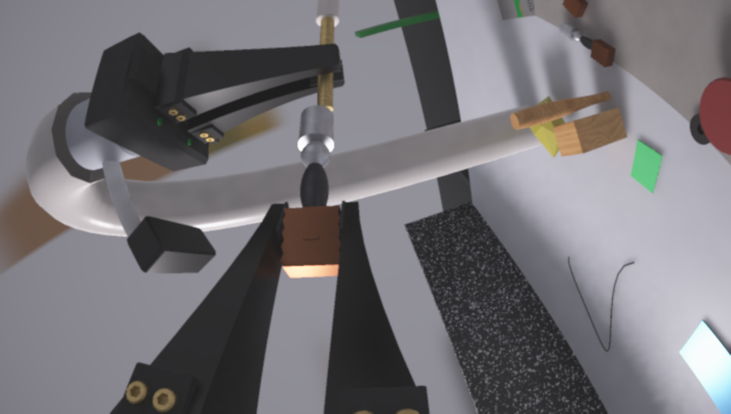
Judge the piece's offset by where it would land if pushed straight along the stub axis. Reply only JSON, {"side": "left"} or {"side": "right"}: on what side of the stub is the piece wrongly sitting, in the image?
{"side": "left"}
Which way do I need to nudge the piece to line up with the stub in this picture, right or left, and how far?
Right, 4.0 mm
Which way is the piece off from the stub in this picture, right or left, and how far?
Left, 4.0 mm
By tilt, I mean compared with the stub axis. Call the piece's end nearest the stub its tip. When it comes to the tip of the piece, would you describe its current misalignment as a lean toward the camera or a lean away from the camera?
Away
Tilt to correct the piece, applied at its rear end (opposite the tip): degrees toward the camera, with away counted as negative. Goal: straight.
-19°
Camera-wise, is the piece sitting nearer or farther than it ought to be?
nearer
